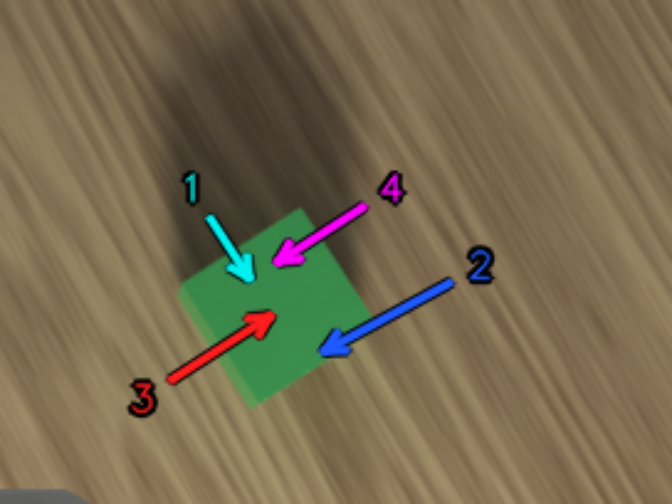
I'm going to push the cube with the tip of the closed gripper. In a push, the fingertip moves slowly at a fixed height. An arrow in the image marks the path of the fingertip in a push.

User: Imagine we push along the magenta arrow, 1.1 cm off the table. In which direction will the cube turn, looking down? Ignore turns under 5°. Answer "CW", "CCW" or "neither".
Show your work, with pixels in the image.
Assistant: The push goes from (363, 207) to (278, 261).
In the image, it goes mostly left.
The center of mass is at (274, 311). Projected to the push's height, it's at (271, 315).
The push's line passes above the center of mass.
Pushing left, above the center of mass, turns it counterclockwise.
Answer: CCW
